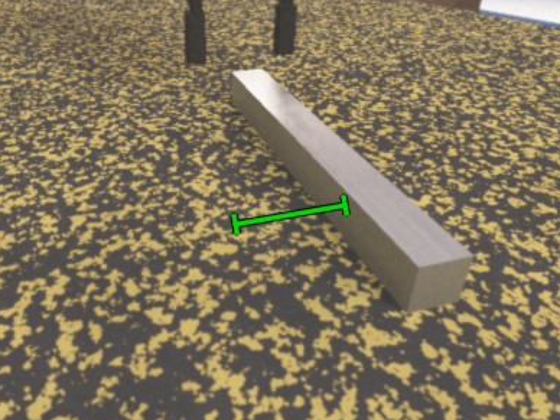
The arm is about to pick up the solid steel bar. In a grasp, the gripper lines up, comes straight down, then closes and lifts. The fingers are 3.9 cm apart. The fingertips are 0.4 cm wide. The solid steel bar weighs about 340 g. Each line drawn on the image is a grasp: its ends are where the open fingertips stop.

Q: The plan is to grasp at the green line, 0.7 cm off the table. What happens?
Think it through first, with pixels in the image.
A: Open fingertips: (235, 224) and (345, 205)
Way in: a finger hits the solid steel bar at (378, 181).
Answer: A finger hits the solid steel bar on the way in.
